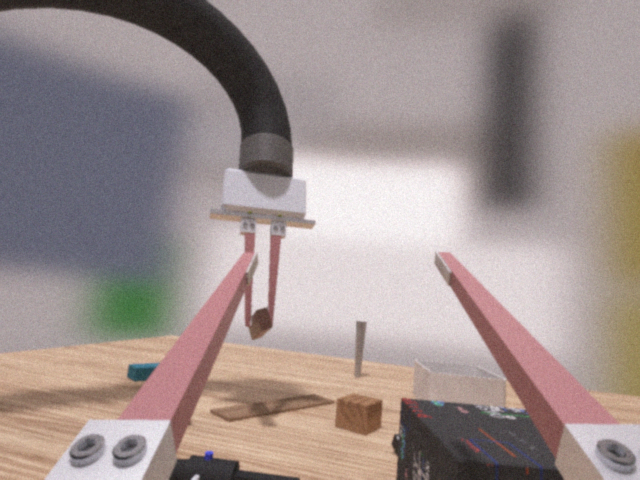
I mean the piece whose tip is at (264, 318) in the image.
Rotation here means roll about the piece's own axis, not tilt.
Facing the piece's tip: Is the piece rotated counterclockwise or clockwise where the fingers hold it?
Counterclockwise
